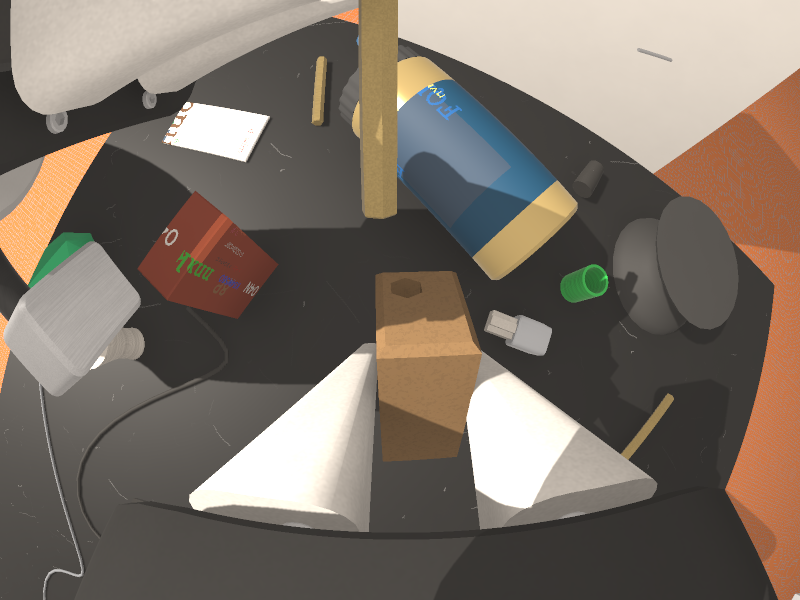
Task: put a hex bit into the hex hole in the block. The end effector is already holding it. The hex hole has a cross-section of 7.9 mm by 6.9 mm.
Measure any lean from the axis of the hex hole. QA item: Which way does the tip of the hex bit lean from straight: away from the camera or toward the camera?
The tip leans 5° toward the camera.
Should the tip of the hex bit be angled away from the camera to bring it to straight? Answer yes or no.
yes
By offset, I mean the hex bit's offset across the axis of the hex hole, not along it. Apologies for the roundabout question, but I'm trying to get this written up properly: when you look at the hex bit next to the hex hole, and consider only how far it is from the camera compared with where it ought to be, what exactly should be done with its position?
Move it closer to the camera
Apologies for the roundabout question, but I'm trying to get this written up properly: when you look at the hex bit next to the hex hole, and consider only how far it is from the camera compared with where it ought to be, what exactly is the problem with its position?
It's too far from the camera
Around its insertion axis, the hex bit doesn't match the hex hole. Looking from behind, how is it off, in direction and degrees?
Counter-clockwise by 11°
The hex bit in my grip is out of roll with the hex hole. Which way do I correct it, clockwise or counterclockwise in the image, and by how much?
Clockwise, by 11°.
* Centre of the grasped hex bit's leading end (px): (379, 213)
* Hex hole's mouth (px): (406, 287)
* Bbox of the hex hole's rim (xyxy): [390, 278, 422, 297]
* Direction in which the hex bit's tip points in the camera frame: [-0.01, 0.85, 0.53]
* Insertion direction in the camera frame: [-0.01, 0.81, 0.59]
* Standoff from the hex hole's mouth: 17.7 mm
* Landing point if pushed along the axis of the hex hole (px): (381, 285)
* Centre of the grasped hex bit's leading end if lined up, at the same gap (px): (407, 215)
